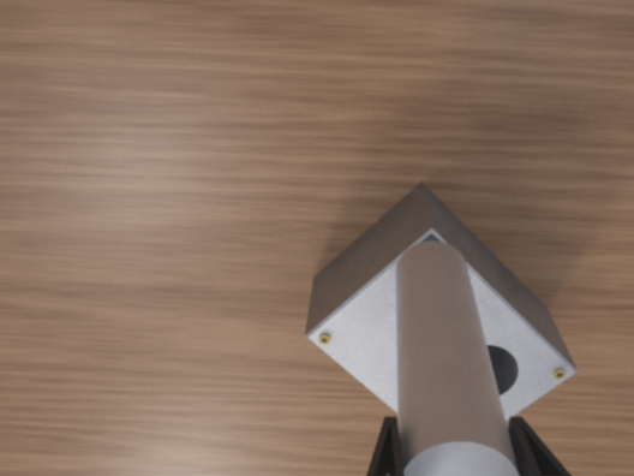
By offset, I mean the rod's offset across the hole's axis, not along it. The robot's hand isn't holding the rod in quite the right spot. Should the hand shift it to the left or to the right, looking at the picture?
It should shift it to the right.
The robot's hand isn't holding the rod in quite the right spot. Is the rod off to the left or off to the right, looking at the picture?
It's off to the left.
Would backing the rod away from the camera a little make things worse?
No
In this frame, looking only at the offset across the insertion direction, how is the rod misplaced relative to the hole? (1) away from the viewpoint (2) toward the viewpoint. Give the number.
2
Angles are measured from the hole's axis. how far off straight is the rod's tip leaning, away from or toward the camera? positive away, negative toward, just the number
+2°
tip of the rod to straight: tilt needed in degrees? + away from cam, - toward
-2°
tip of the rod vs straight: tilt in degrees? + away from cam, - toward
+2°
